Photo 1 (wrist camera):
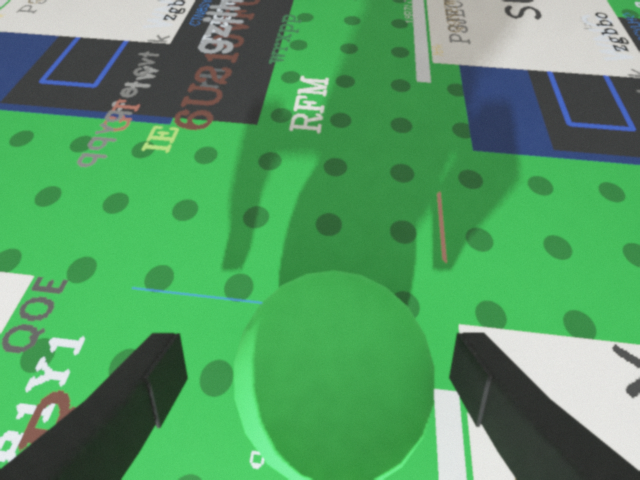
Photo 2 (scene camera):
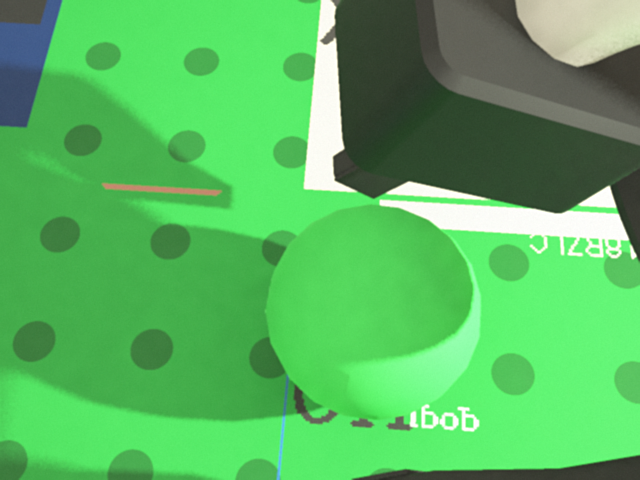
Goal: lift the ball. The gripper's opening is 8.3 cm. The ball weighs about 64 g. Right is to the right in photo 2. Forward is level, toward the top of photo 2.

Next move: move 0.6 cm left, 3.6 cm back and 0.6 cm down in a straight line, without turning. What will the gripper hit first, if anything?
The ball
